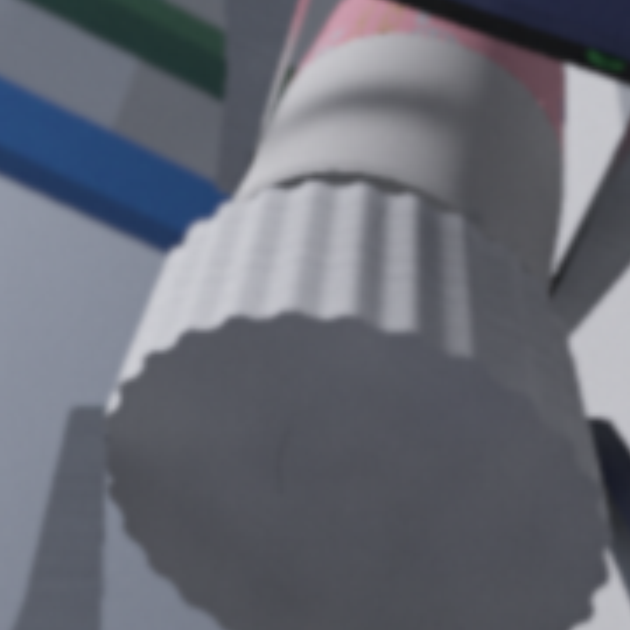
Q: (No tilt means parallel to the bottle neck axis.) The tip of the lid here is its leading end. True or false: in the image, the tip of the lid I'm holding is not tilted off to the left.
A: False

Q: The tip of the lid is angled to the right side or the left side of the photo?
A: It is angled to the left side.

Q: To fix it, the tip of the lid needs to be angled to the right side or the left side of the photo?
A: It needs to be angled to the right side.

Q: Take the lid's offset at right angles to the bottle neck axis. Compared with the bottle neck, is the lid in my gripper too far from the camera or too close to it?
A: It's too close to the camera.
